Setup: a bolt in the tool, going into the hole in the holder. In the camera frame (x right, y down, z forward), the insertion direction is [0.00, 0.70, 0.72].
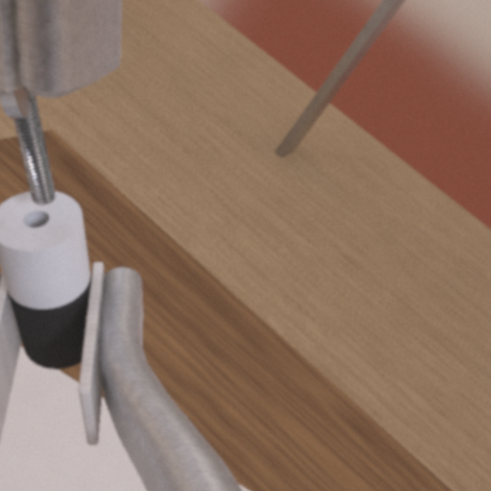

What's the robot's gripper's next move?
Move the bolt 1.9 mm to the left and 0.9 mm further from the camera. Then guide it straight in.

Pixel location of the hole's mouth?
[36, 219]

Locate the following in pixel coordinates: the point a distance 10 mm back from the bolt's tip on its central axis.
[33, 148]

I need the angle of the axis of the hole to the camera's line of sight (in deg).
50 degrees

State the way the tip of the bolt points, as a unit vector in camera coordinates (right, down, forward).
[0.02, 0.71, 0.71]

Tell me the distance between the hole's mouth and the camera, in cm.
11.2 cm

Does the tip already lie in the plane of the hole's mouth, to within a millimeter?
No

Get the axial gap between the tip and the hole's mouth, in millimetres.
4.9 mm

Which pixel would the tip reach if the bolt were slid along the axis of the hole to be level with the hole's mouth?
[48, 220]

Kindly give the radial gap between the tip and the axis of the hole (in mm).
2.1 mm
